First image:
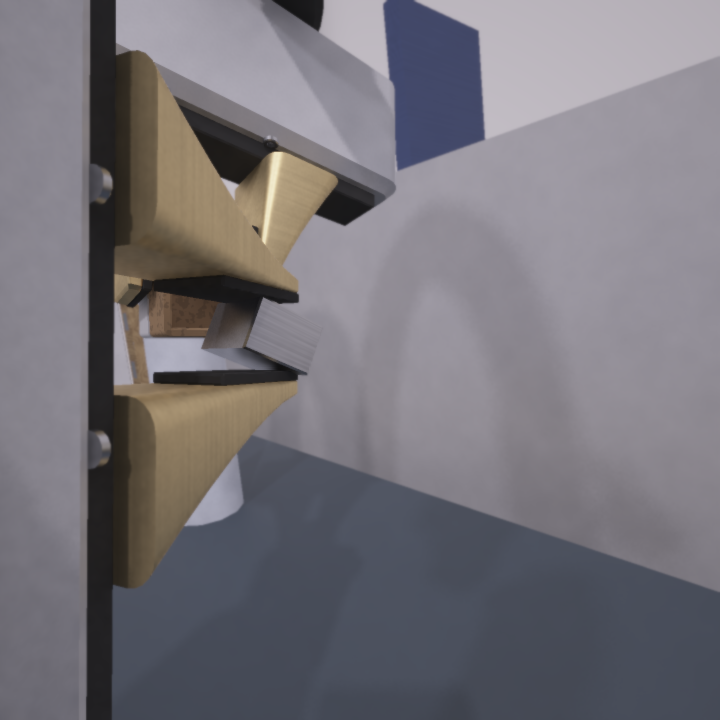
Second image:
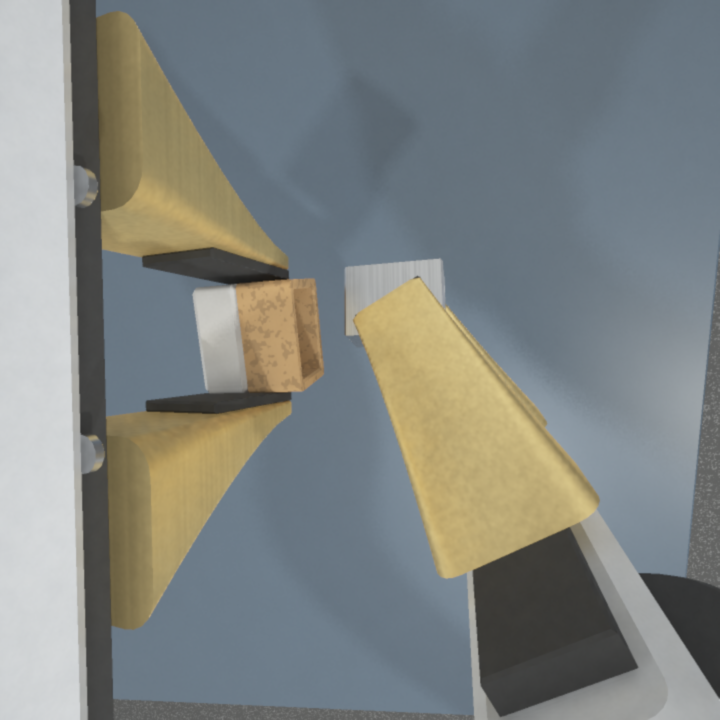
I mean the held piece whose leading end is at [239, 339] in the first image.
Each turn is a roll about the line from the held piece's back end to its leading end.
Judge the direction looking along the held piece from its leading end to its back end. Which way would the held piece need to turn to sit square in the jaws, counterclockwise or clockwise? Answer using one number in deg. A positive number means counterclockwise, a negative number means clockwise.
-20
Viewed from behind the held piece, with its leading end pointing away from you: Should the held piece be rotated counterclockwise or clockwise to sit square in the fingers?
Counterclockwise
